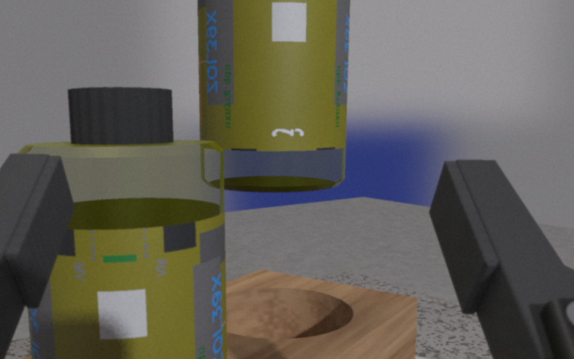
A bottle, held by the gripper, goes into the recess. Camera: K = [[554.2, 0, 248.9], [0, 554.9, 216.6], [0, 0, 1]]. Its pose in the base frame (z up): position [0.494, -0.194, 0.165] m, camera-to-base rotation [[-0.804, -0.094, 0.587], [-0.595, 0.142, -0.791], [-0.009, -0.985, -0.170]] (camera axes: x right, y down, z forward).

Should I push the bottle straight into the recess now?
Yes. It's lined up and straight, so push it straight in.
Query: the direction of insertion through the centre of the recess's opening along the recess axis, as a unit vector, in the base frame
[0.00, 0.00, -1.00]
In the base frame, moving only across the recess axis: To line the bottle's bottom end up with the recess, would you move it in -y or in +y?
-y
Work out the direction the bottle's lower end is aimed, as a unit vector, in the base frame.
[0.02, -0.01, -1.00]
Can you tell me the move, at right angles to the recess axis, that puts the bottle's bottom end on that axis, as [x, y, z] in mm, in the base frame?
[-0.4, -2.4, 0.0]
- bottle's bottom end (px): (272, 183)
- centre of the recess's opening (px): (277, 309)
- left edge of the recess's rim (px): (202, 309)
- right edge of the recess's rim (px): (352, 310)
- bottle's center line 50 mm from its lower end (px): (273, 23)
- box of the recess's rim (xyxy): [202, 287, 353, 338]
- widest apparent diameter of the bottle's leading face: 131 px
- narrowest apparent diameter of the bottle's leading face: 17 px
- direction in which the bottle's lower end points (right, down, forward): [0.00, 0.98, 0.19]
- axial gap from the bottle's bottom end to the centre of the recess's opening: 43.9 mm
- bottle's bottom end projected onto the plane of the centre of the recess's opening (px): (272, 311)
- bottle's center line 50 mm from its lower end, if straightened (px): (272, 23)
